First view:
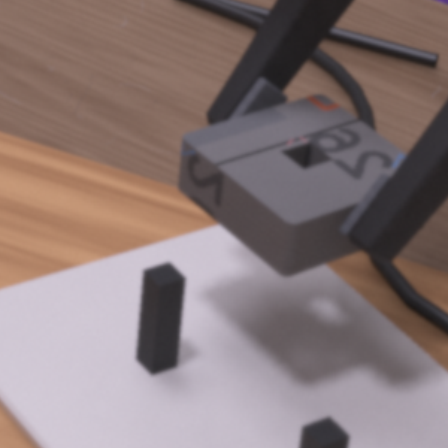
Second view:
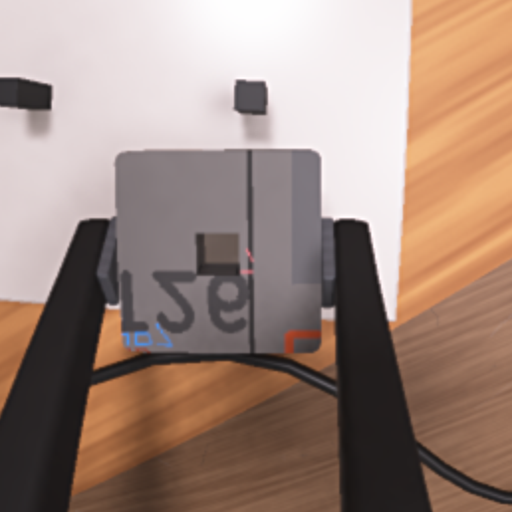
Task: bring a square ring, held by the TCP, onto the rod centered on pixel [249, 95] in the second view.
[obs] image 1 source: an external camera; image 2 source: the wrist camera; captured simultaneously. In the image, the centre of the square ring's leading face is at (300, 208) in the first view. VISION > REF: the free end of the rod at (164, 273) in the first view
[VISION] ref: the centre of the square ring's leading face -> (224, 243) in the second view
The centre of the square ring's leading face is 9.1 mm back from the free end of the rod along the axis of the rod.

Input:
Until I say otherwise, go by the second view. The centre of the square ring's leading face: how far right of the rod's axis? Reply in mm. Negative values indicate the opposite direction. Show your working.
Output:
Lower end at (224, 243), rod at (249, 95)
Gap along the axis ≈ 9.1 mm
Pushed straight on, it lands at (228, 236)
Its miss has a component of 22.0 px left
Scale that way ≈ 4.75 px/mm
Offset = 22.0 / 4.75 = 4.6 mm
Answer: -4.6
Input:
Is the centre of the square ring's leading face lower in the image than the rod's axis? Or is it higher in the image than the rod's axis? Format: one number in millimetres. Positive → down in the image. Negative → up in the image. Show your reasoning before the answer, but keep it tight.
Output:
Lower end at (224, 243), rod at (249, 95)
Gap along the axis ≈ 9.1 mm
Pushed straight on, it lands at (228, 236)
Its miss has a component of 142.1 px down in the image
Scale that way ≈ 4.76 px/mm
Offset = 142.1 / 4.76 = 29.9 mm
Answer: 29.9
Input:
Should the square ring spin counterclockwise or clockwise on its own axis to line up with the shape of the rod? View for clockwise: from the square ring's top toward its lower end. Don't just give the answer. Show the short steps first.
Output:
Across its lower end, its midline runs from (133, 243) to (318, 243)
Matched to the rod, that would run from (133, 239) to (318, 247)
So it's rolled about 3° counterclockwise
Answer: Clockwise
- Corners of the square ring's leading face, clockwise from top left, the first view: (173, 187), (314, 143), (427, 228), (284, 280)
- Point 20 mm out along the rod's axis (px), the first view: (172, 190)
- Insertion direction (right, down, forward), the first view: [-0.09, 0.84, 0.53]
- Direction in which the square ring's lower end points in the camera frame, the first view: [-0.09, 0.84, 0.53]
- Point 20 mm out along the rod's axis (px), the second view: (243, 87)
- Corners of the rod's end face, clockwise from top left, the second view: (234, 79), (265, 80), (263, 110), (233, 109)
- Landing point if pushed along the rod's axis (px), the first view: (295, 244)
